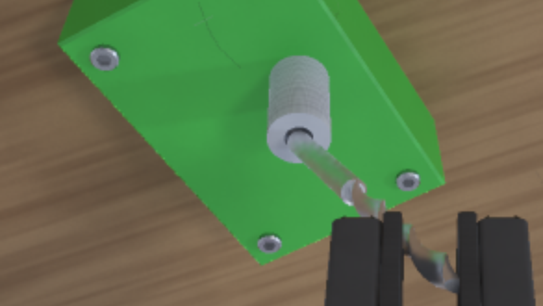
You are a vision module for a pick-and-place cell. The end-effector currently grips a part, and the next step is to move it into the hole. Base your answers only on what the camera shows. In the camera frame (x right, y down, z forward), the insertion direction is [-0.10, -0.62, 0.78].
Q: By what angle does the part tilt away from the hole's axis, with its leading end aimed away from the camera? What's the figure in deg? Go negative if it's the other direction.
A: 22

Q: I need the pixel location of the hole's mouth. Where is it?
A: (299, 138)

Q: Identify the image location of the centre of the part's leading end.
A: (298, 141)

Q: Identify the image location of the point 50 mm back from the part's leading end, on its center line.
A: (428, 259)

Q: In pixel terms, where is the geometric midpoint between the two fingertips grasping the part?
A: (429, 236)

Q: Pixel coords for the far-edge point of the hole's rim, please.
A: (298, 149)

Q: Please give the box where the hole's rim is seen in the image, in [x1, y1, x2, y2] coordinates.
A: [284, 126, 313, 149]

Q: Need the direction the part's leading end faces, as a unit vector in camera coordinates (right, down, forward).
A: [-0.42, -0.27, 0.87]

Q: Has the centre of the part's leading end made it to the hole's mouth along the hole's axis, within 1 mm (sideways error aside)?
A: Yes

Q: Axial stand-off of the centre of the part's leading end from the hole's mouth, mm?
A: 0.8 mm

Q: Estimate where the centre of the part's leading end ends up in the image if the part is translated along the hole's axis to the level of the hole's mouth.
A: (298, 138)
